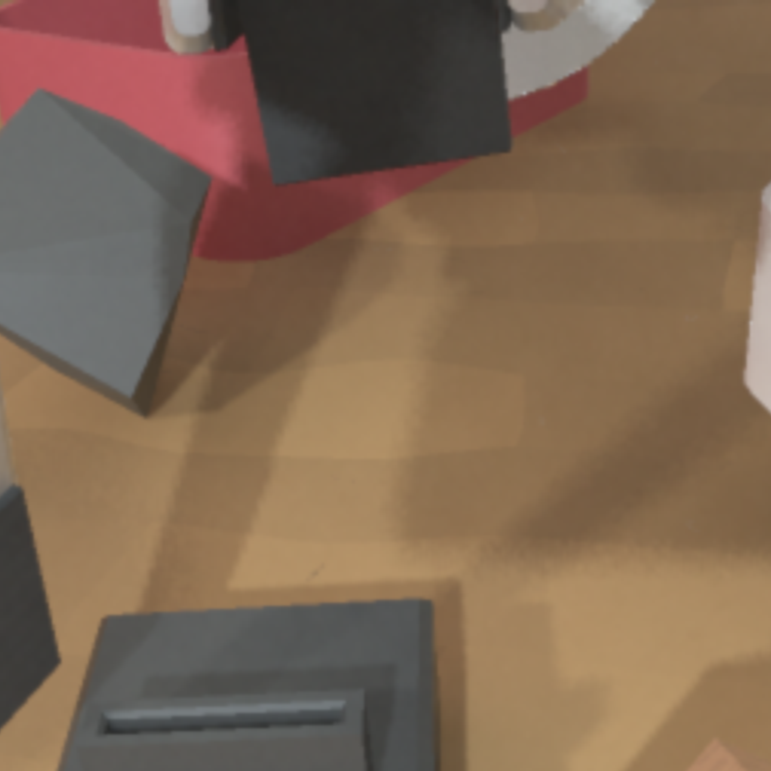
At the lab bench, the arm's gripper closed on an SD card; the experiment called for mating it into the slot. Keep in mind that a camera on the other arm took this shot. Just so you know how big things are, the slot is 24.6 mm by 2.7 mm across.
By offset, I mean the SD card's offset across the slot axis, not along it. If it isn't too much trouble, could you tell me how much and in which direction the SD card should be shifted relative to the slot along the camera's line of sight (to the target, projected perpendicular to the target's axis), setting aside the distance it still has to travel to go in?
30.7 mm toward the camera
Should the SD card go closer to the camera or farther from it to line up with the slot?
Closer
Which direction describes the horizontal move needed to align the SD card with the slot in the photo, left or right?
Left
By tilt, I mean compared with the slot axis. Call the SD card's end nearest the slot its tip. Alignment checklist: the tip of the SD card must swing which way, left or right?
left
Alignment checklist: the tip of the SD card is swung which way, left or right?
right
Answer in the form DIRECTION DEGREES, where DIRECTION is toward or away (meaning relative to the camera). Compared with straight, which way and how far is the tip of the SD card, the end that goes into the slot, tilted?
toward 5
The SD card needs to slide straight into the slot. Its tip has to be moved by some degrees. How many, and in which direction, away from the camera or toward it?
5 degrees, away from the camera.
